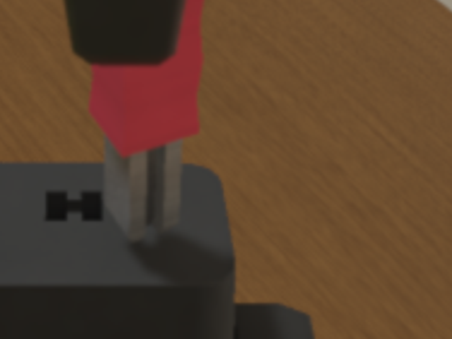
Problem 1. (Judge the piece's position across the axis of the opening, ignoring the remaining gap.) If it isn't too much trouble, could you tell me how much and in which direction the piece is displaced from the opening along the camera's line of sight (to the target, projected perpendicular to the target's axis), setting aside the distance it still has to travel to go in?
6.0 mm toward the camera
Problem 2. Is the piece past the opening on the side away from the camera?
No
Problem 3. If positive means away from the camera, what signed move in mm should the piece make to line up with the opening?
+6.0 mm
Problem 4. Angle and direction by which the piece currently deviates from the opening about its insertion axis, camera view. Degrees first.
25° counterclockwise
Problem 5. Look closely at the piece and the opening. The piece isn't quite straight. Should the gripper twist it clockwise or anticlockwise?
clockwise
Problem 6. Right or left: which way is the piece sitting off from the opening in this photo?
right
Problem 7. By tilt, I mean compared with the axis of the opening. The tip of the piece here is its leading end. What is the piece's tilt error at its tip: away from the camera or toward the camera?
The tip is off by 12° away from the camera.
